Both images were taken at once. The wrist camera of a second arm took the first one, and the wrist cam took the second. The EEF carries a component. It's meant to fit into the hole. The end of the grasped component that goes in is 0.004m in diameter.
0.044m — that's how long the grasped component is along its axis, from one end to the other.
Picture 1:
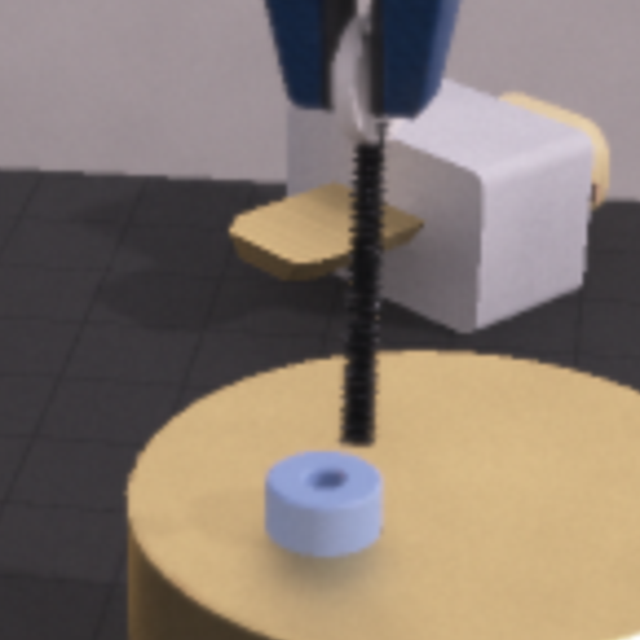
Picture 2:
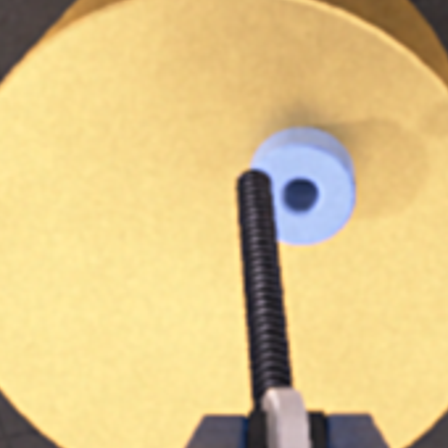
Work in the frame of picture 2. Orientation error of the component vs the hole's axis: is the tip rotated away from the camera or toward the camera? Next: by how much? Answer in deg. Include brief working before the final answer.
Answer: If it were straight, the component would be seen about 20° from end-on
It's seen about 39° from end-on
Its back end leans 39 - 20 = 19° away from the camera, so its tip points toward the camera
Answer: 19 degrees toward

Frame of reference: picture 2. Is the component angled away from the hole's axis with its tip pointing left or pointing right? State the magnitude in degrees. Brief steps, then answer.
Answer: Tip at [253, 181]
30 mm back along its center line: [273, 402]
If it were straight, that would be at [235, 307]
The difference has a component of 46.0 px right
At about 11.93 px/mm, that's 46.0 / 11.93 = 3.9 mm
Its back end leans asin(3.9 / 30) = 7° that way, so its tip points left
Answer: 7 degrees left

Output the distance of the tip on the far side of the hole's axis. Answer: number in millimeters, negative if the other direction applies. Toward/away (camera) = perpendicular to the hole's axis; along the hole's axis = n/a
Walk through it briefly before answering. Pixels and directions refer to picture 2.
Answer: Picture 2: tip at [253, 181], hole at [301, 196]
Picture 1: tip at [357, 443], hole at [324, 477]
Let g be the gap along the axis, d the offset away from picture 2's camera, and s the offset to the right in picture 2
s ≈ -5.3 mm
In picture 2 it looks -1.4 mm out along the axis: 0.35 g + 0.93 d + 0.05 s = -1.4
In picture 1 it looks 3.6 mm out along the axis: 0.87 g + 0.46 d + 0.2 s = 3.6
Solving: g = 7.5 mm, d = -4.0 mm
Answer: -4.0

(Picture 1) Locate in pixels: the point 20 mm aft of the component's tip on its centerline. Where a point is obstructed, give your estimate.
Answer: [365, 249]

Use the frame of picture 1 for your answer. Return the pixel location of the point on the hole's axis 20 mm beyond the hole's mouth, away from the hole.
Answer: [329, 309]

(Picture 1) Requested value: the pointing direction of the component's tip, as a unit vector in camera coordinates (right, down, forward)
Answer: [-0.02, 0.98, 0.18]

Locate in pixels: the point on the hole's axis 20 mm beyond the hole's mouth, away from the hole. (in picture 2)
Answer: [298, 269]

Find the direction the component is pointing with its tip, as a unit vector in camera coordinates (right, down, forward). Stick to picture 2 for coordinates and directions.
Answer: [-0.08, -0.67, 0.73]

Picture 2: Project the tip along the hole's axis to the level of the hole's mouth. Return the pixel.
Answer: [256, 158]

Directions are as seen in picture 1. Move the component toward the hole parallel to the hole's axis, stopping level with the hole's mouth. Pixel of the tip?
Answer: [354, 505]
